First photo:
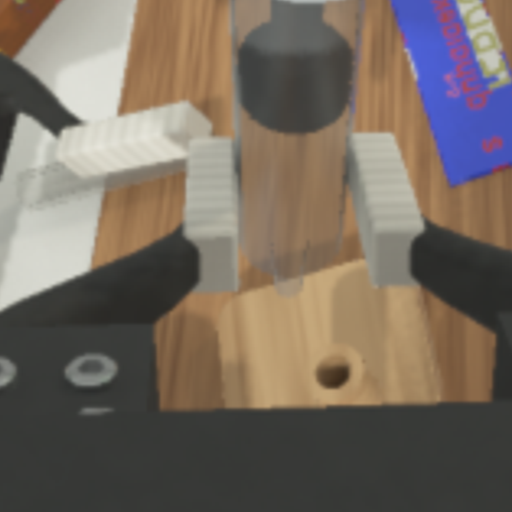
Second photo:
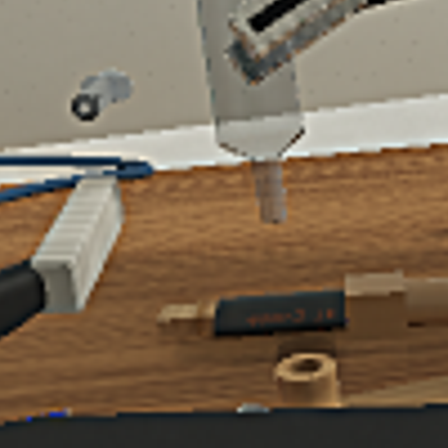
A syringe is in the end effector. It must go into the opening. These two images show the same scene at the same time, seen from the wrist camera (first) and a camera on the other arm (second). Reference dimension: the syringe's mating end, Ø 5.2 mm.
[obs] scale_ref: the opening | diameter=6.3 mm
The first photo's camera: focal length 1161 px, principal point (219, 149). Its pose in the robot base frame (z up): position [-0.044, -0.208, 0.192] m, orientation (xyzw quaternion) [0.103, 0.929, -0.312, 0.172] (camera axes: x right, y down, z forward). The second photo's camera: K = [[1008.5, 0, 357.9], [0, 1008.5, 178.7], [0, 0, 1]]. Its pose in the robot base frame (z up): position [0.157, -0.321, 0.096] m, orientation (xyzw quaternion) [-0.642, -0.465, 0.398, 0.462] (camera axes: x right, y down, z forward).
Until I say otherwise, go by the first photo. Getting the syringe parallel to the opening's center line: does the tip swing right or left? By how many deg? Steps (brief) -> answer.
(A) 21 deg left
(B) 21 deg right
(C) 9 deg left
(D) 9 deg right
Tip at (288, 285)
50 mm back along its center line: (295, 62)
If it were straight, that would be at (143, 92)
The difference has a component of 145.4 px right
At about 8.21 px/mm, that's 145.4 / 8.21 = 17.7 mm
Its back end leans asin(17.7 / 50) = 21° that way, so its tip points left
Final answer: B

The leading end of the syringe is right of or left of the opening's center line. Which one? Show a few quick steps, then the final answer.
Tip at (288, 285), opening at (333, 371)
Gap along the axis ≈ 25.9 mm
Pushed straight in, it lands at (341, 355)
Its miss has a component of 9.2 px right
Scale that way ≈ 5.85 px/mm
Offset = 9.2 / 5.85 = 1.6 mm
Final answer: Right

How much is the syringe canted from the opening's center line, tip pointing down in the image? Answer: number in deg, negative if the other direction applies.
2
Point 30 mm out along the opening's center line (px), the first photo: (269, 290)
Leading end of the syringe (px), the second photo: (274, 222)
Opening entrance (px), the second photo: (305, 366)
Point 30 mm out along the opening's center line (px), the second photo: (288, 199)
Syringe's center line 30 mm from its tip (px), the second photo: (247, 48)
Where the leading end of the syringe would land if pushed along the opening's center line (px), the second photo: (289, 365)

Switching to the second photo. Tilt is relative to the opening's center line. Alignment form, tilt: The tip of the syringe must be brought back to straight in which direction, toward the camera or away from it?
The tip must be brought back 21° away from the camera.

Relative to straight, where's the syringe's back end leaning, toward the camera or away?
It's leaning away from the camera.
